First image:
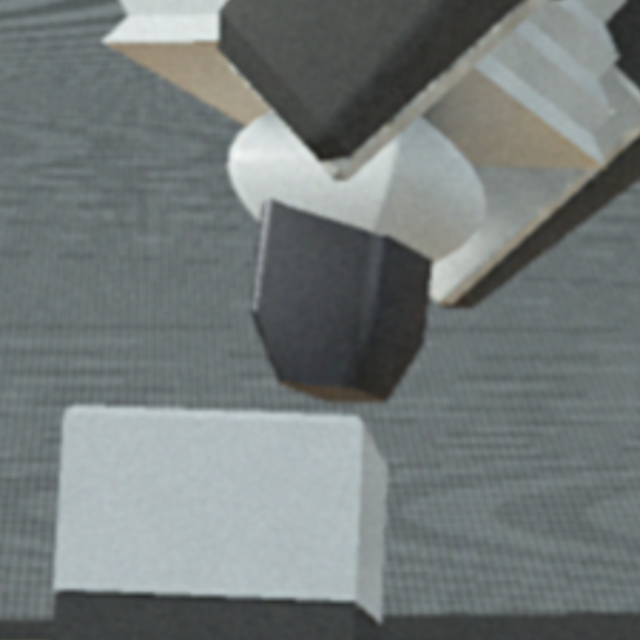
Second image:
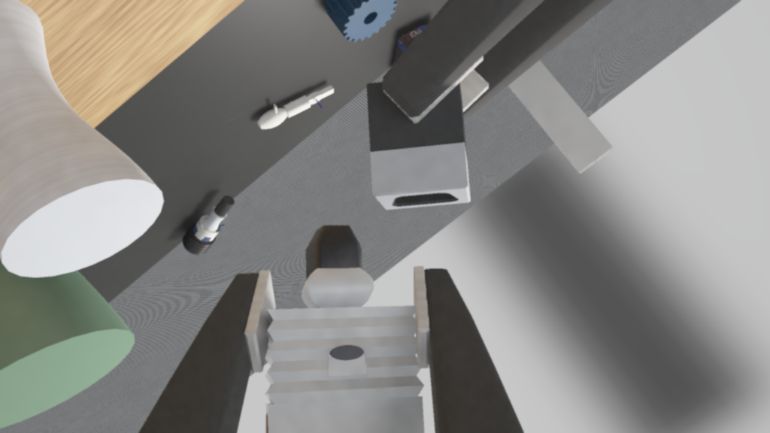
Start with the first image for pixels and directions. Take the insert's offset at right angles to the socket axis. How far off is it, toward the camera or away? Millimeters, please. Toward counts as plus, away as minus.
-17.9 mm
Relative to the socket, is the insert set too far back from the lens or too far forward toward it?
Too far back from the lens, 17.9 mm.
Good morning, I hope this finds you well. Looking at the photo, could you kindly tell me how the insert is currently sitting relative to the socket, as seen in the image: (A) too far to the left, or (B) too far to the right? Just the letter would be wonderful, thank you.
B
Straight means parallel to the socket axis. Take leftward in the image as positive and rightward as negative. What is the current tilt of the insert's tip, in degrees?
4°
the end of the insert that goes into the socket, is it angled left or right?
left
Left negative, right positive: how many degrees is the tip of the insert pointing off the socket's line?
-4°
